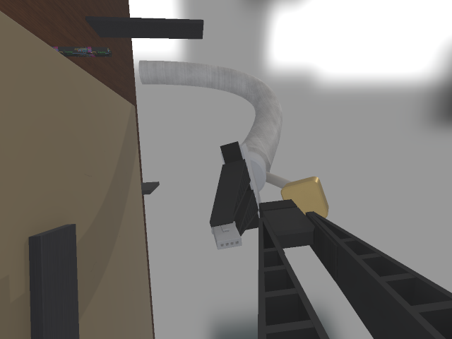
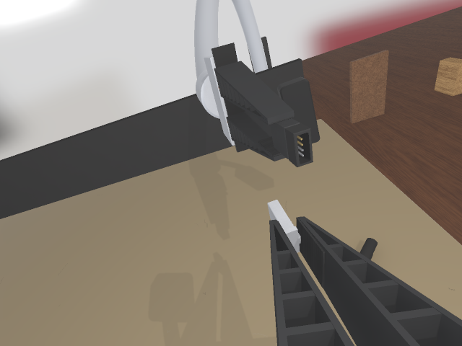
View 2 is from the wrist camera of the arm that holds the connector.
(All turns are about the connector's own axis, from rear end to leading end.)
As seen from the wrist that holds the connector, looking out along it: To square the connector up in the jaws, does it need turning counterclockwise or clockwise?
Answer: clockwise
